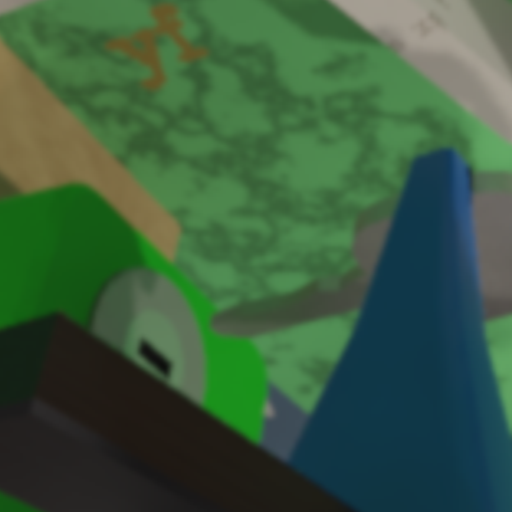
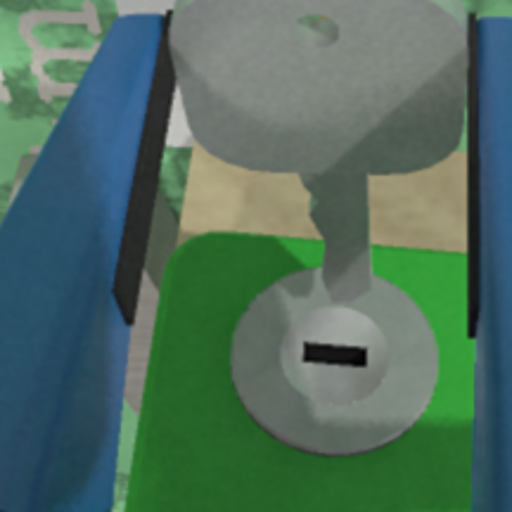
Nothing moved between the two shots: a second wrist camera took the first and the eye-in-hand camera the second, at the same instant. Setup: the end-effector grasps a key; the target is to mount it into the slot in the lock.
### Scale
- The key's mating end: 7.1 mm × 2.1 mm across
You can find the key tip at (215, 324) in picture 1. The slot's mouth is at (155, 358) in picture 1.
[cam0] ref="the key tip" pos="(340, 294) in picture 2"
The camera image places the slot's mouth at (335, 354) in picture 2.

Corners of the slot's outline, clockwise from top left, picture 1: (140, 335), (172, 363), (169, 381), (136, 353)
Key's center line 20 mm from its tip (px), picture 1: (342, 289)
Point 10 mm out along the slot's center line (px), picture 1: (220, 346)
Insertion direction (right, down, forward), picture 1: [-0.94, 0.20, 0.27]
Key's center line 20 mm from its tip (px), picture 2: (332, 195)
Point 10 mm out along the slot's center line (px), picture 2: (340, 315)
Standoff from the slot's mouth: 9 mm
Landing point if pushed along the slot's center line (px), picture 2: (336, 328)
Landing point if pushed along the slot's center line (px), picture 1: (160, 335)

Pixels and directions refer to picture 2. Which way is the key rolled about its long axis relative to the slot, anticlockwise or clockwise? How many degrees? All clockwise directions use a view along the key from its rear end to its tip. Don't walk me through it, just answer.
1 deg anticlockwise

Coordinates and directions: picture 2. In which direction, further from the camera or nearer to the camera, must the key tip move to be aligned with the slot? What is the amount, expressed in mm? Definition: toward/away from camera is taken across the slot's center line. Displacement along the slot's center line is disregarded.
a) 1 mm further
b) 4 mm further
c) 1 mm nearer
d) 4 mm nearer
d

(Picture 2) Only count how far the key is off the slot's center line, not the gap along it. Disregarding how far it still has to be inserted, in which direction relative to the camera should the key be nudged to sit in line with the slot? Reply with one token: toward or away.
toward

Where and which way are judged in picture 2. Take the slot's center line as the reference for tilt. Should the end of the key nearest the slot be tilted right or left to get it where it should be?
left

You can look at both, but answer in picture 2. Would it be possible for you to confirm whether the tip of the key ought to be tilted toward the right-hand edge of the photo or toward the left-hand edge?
It ought to be tilted toward the left-hand edge.
